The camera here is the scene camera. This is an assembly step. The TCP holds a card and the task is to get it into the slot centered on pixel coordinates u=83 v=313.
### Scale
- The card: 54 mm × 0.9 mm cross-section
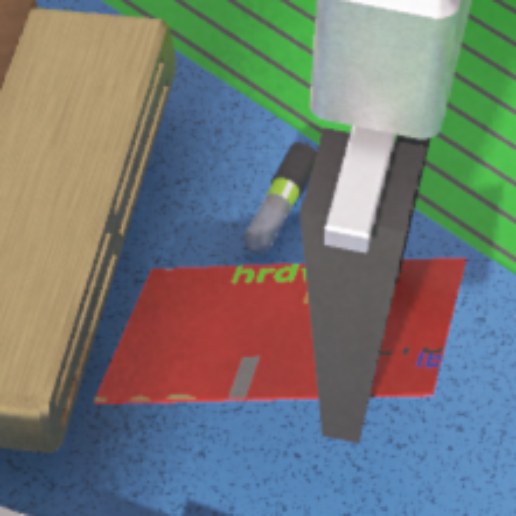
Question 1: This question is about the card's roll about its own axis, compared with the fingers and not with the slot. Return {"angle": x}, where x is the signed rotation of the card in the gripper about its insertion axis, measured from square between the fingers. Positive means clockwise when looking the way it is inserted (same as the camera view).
{"angle": 14}
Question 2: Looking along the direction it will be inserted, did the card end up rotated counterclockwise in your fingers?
No
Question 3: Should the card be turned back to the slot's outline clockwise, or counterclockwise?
counterclockwise
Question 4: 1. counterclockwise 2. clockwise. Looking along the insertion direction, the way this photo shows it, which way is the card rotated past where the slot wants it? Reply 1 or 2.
2
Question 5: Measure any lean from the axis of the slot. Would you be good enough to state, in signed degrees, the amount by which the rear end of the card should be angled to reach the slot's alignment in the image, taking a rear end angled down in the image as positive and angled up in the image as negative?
+7°
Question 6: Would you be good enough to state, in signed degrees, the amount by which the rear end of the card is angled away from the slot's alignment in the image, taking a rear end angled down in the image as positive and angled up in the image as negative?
-7°
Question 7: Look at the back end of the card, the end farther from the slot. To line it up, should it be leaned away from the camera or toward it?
Away
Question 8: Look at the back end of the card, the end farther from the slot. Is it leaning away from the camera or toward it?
Toward it
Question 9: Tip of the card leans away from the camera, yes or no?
Yes
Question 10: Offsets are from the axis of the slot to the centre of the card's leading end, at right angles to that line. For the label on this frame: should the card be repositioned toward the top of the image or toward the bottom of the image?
Top
